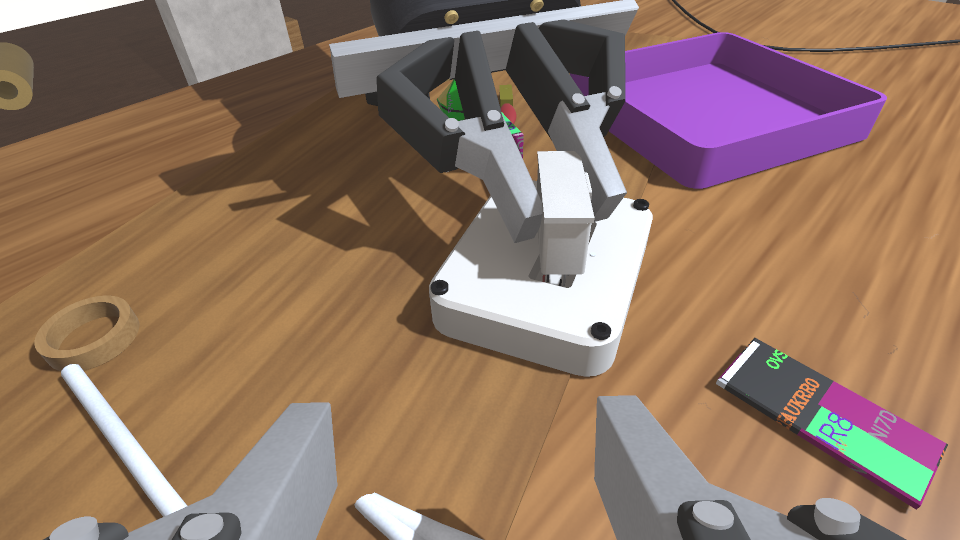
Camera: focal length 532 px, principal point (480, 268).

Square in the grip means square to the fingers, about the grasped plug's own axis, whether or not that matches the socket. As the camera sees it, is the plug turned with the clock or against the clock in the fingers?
with

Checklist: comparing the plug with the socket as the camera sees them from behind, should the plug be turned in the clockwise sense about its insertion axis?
Yes

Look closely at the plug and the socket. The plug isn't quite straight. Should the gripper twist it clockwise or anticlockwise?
clockwise

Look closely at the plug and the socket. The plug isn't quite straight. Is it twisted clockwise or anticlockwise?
anticlockwise

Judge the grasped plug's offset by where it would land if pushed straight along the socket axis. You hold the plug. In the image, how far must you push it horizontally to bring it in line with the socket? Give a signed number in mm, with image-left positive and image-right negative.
-2 mm
